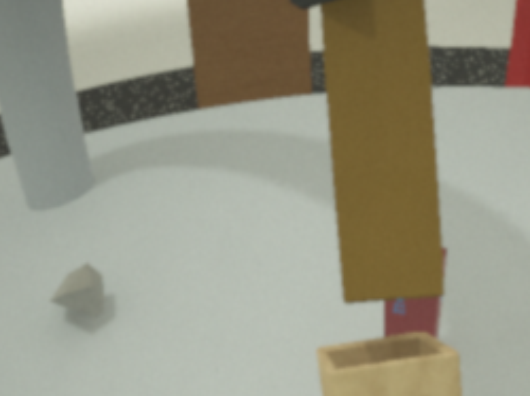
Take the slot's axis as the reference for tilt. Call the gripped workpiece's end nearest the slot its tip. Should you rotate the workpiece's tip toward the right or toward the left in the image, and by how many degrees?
Toward the right, 1.8°
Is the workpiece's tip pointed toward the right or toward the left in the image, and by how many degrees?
Toward the left, 1.8°
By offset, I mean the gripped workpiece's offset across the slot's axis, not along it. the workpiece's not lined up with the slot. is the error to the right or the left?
to the right
